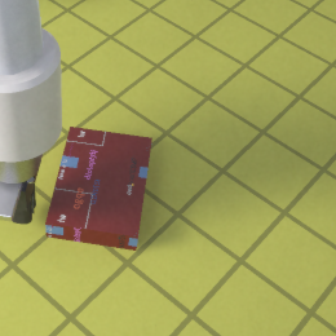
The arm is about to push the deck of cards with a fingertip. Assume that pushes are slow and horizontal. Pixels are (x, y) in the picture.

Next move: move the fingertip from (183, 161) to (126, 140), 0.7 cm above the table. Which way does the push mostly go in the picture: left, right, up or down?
left

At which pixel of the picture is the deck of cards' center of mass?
(101, 185)

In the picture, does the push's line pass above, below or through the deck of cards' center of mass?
Above it

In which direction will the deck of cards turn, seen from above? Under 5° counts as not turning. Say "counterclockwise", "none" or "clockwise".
counterclockwise
